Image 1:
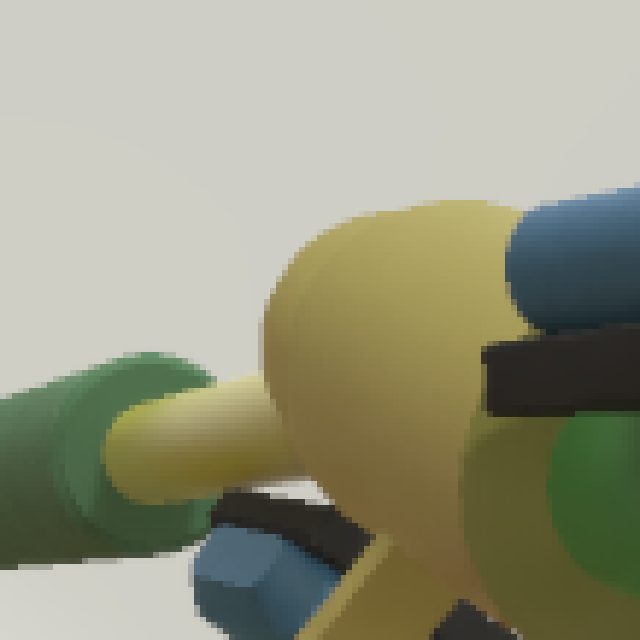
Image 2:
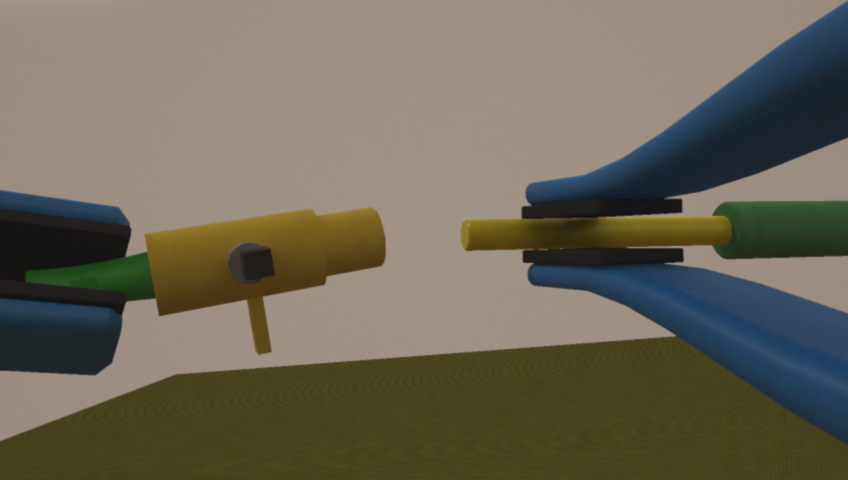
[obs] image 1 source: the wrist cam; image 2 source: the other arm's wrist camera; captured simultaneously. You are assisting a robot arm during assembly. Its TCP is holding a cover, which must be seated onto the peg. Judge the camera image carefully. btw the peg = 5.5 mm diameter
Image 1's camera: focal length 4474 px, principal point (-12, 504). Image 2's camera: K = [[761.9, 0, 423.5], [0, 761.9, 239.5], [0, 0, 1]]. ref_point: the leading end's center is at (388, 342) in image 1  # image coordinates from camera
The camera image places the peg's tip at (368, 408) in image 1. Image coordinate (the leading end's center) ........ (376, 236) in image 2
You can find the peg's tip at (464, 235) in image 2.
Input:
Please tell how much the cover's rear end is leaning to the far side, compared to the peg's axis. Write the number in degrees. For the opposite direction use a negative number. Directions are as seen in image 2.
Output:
-6
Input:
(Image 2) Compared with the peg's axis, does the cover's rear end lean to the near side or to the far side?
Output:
near side
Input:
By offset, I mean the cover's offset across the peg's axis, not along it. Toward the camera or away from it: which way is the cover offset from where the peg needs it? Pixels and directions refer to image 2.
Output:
Away
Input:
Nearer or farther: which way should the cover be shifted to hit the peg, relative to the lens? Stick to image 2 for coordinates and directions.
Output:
Nearer
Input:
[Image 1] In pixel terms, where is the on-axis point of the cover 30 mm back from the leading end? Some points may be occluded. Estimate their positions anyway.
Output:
(599, 448)
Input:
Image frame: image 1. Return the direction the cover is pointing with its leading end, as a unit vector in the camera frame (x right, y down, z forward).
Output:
[-0.14, -0.15, 0.98]
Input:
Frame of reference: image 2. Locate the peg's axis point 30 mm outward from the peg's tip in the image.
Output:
(290, 238)
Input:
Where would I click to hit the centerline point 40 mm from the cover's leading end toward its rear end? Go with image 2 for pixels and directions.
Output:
(133, 278)
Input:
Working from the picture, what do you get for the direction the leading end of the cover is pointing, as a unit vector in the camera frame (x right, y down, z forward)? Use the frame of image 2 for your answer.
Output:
[0.93, -0.16, 0.34]
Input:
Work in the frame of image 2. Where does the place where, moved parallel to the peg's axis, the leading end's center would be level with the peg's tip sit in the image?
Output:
(459, 235)
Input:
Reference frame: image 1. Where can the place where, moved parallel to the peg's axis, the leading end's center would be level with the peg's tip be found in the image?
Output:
(307, 364)
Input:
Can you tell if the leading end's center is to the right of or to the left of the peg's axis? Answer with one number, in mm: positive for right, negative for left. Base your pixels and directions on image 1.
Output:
-3
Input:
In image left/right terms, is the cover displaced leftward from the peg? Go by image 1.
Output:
Yes
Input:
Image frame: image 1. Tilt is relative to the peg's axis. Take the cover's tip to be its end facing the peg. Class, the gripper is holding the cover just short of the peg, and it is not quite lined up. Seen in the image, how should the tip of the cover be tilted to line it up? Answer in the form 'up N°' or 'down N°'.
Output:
down 10°
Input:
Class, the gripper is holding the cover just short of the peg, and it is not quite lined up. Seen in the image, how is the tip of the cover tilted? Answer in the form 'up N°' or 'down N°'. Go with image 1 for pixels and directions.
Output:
up 10°
